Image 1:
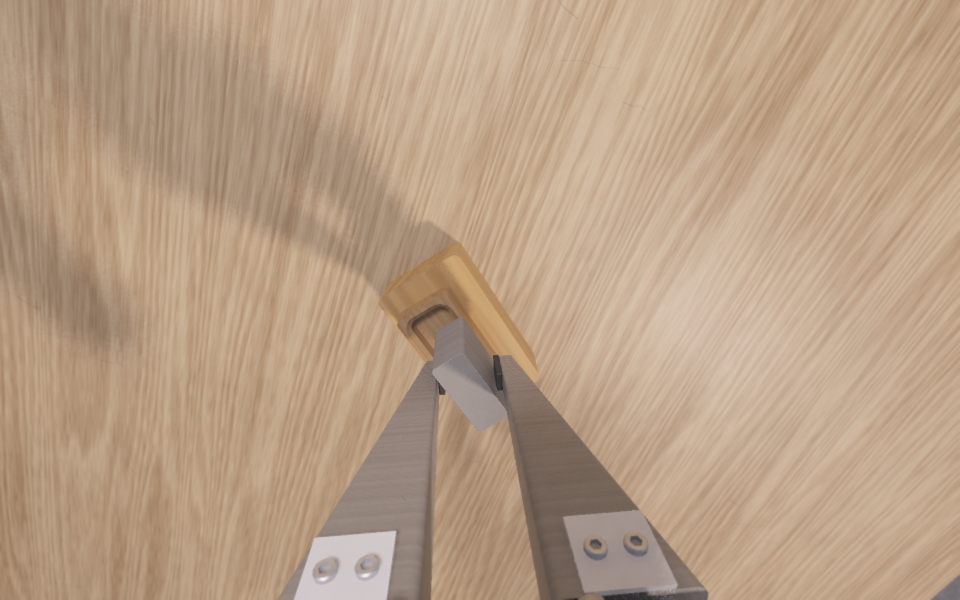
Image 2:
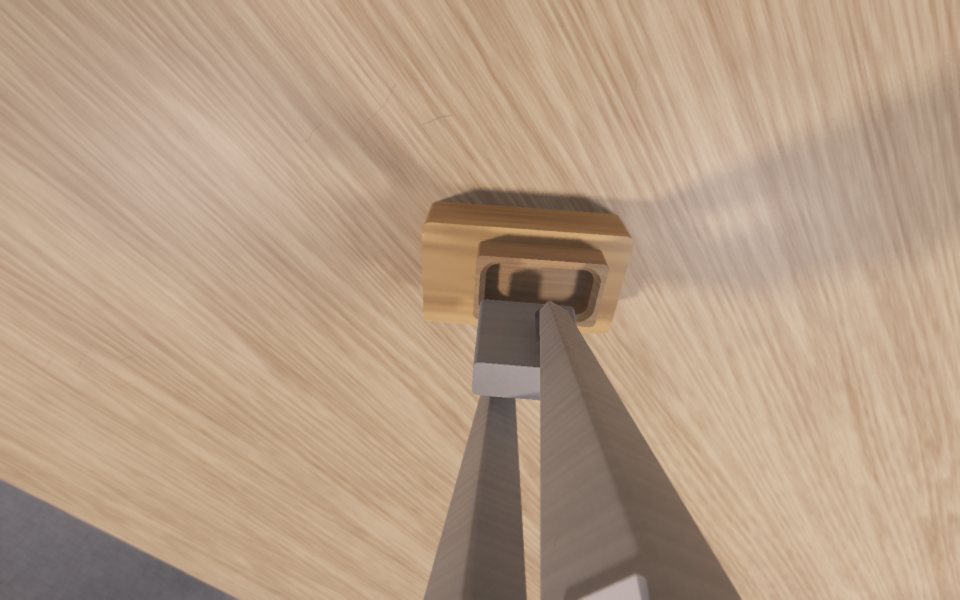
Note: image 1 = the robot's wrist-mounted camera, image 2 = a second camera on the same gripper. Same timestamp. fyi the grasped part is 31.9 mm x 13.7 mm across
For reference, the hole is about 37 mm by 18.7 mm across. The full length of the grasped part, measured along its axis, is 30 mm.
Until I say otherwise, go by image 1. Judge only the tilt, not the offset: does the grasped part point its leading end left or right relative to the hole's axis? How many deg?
3 degrees left

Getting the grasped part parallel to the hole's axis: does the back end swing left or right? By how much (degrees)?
3 degrees left

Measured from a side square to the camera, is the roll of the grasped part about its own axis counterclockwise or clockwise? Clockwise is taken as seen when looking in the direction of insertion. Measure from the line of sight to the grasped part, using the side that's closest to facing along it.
Counterclockwise

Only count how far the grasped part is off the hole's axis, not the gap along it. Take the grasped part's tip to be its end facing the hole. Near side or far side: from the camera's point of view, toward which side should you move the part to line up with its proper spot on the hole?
Far side

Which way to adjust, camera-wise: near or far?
Far.

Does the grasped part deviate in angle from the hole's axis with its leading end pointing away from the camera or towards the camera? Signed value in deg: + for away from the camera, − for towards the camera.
1

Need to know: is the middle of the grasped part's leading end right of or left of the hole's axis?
Right

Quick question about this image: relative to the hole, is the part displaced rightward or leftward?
It's displaced rightward.

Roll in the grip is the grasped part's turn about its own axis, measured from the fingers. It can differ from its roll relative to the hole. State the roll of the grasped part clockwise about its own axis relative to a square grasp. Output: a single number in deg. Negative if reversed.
-29
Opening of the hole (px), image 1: [449, 348]
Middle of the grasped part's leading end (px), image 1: [468, 352]
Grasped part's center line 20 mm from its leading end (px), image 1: [470, 378]
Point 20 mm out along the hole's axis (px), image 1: [446, 373]
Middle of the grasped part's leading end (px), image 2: [525, 318]
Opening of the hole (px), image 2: [538, 293]
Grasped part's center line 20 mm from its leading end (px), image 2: [526, 358]
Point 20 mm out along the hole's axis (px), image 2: [542, 328]
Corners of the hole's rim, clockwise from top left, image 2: [486, 265], [597, 273], [586, 318], [483, 311]
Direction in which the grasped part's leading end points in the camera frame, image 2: [0.07, -0.58, 0.81]
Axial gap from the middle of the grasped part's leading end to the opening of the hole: 4.9 mm
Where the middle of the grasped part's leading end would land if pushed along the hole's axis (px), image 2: [524, 310]
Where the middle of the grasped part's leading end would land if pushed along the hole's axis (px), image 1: [468, 346]
